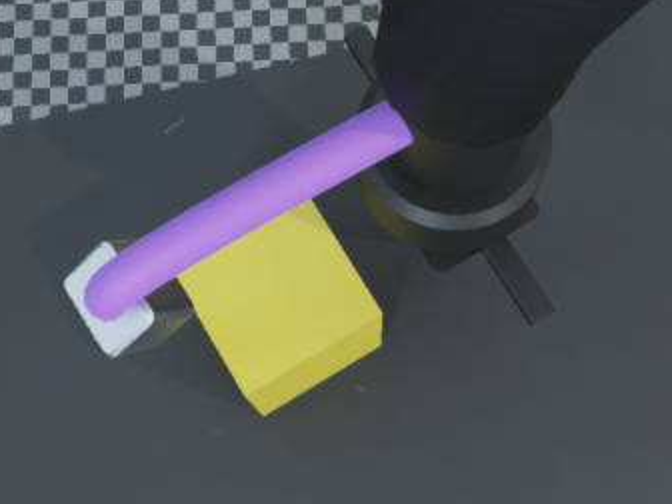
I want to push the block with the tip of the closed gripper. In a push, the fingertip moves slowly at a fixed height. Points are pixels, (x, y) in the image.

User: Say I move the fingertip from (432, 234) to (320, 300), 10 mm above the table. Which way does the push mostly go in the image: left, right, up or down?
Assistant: left

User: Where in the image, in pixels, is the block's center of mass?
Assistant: (281, 307)

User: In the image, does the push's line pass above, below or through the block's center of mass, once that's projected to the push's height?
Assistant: Through it

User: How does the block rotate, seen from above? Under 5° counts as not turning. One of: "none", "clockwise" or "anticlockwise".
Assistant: none
